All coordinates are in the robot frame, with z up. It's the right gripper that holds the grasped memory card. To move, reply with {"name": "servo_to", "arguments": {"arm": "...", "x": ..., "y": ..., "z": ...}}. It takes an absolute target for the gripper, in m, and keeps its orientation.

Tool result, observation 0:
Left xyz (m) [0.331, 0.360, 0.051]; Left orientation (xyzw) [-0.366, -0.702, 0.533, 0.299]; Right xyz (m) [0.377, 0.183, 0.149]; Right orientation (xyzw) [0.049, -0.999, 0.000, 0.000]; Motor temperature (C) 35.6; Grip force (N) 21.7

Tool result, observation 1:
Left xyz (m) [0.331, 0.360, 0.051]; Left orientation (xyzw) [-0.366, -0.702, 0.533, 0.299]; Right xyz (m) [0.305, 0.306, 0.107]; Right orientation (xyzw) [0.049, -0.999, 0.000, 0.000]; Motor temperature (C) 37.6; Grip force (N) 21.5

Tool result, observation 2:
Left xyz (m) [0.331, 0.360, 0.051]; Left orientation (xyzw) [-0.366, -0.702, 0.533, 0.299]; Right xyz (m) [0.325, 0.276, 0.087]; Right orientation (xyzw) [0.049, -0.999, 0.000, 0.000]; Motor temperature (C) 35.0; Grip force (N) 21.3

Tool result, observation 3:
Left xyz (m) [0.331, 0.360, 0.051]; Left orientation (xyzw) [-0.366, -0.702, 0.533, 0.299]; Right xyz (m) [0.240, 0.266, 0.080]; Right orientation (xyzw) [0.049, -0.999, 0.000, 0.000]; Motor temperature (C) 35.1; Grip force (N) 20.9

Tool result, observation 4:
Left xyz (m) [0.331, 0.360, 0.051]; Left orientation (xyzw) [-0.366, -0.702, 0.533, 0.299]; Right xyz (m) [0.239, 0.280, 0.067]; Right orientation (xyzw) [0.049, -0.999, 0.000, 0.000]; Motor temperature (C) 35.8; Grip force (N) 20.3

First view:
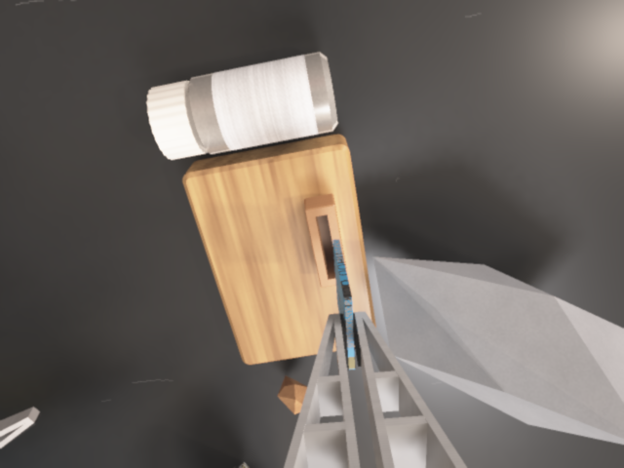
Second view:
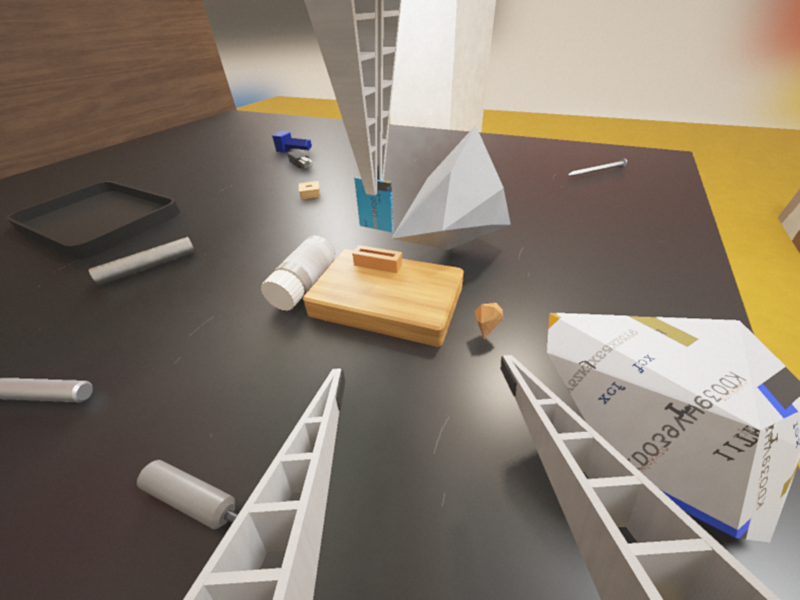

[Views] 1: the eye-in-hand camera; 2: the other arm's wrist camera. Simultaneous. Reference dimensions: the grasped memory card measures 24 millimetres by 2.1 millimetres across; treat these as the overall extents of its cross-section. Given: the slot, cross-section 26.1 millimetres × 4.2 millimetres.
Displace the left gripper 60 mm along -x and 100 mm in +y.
{"name": "servo_to", "arguments": {"arm": "left", "x": 0.271, "y": 0.460, "z": 0.051}}

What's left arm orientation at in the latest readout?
[-0.366, -0.702, 0.533, 0.299]

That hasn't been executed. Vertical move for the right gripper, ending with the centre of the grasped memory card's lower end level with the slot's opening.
{"name": "servo_to", "arguments": {"arm": "right", "x": 0.239, "y": 0.280, "z": 0.050}}

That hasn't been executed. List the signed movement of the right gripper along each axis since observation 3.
[-0.001, 0.014, -0.013]
